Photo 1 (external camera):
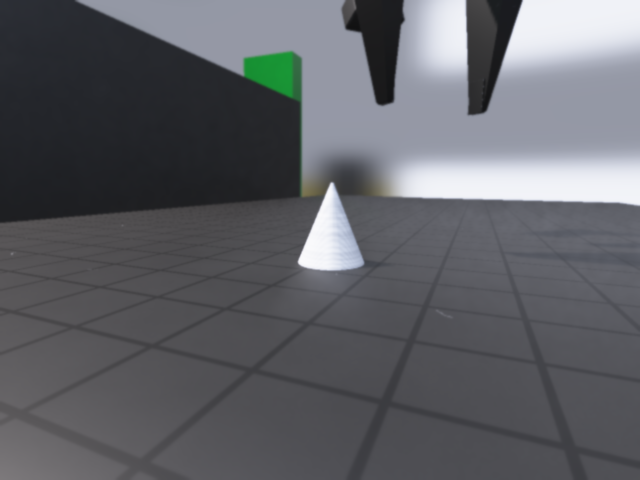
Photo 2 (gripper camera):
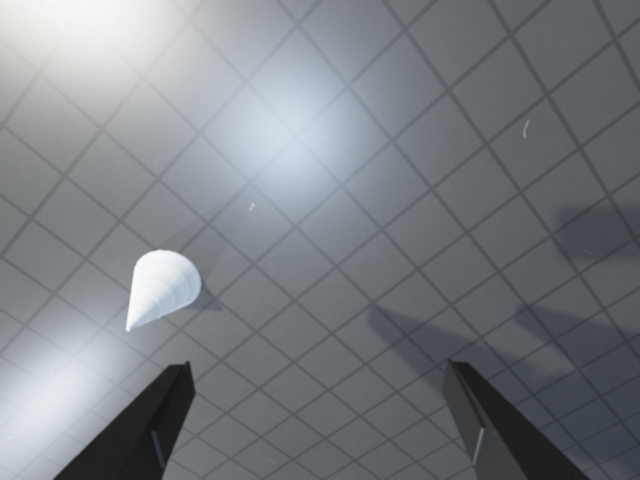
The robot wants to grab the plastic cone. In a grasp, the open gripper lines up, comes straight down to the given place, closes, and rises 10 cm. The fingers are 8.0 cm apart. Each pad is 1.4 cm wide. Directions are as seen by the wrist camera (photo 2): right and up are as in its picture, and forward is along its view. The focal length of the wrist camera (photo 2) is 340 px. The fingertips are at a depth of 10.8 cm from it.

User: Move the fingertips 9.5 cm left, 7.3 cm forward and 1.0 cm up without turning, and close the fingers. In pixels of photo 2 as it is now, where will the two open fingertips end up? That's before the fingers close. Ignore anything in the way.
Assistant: (66, 303) and (216, 302)

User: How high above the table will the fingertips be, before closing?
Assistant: 3.0 cm

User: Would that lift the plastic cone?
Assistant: Yes.

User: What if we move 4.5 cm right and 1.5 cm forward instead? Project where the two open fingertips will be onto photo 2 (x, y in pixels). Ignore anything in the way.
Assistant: (334, 360) and (554, 358)
